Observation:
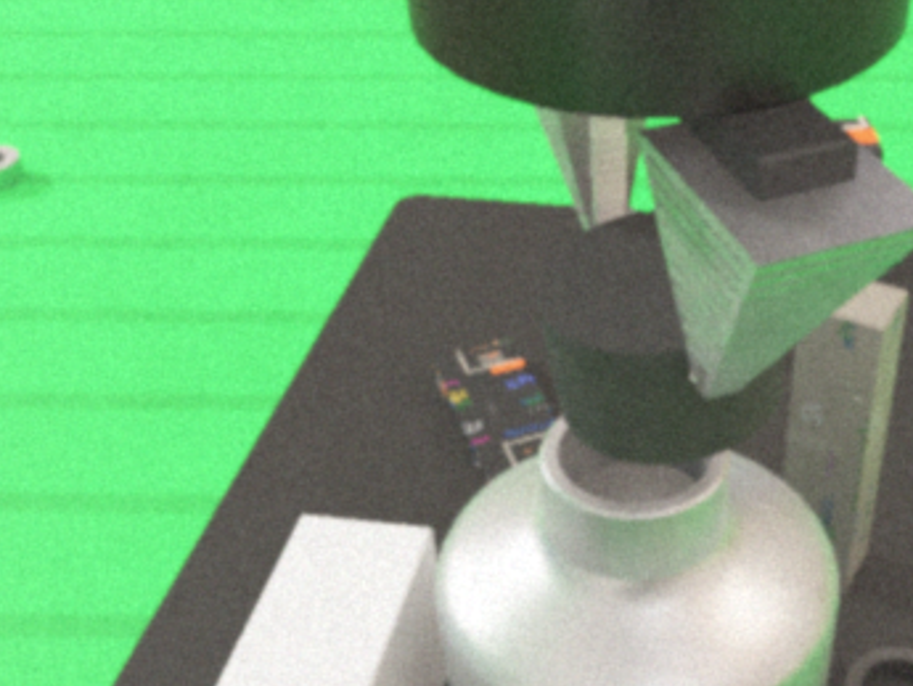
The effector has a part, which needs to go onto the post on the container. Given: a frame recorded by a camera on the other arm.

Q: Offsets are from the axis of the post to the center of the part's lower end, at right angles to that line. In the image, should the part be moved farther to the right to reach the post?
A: No
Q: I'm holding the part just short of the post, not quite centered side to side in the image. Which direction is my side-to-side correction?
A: Leftward.
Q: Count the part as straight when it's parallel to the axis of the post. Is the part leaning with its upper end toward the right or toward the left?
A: Its upper end is leaning toward the left.
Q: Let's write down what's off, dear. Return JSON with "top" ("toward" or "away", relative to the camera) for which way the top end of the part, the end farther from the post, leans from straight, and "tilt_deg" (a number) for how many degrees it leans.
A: {"top": "toward", "tilt_deg": 2}
